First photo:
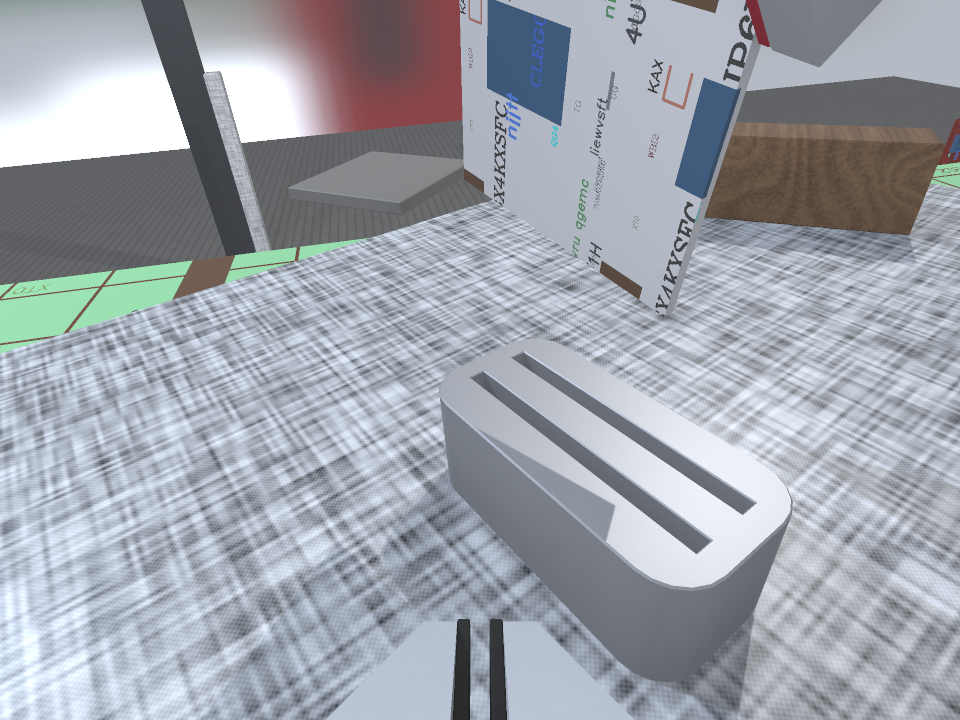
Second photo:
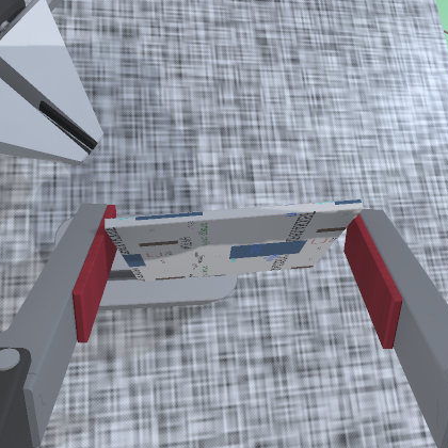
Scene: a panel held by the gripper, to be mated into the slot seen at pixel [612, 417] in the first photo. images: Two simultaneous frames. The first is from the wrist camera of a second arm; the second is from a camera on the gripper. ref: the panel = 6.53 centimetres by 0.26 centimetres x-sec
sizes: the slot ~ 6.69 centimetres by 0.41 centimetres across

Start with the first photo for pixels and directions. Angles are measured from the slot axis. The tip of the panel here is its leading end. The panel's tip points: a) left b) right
a

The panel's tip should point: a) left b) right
b

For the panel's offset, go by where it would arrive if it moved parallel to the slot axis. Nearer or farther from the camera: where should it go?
nearer

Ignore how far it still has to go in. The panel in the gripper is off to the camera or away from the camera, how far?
Away from the camera, 20 mm.

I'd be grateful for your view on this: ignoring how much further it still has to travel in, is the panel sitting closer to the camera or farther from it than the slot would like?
farther

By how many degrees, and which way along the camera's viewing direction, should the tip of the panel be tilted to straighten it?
11.4° toward the camera

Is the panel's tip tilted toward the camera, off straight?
No.

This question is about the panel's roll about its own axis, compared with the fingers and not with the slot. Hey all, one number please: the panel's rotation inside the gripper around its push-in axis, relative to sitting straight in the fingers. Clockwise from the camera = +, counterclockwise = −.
-5.9°

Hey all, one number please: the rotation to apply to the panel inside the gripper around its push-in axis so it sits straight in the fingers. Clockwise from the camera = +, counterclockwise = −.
5.9°

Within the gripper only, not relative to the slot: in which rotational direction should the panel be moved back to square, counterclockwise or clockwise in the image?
Clockwise

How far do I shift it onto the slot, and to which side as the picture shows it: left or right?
15 mm to the right
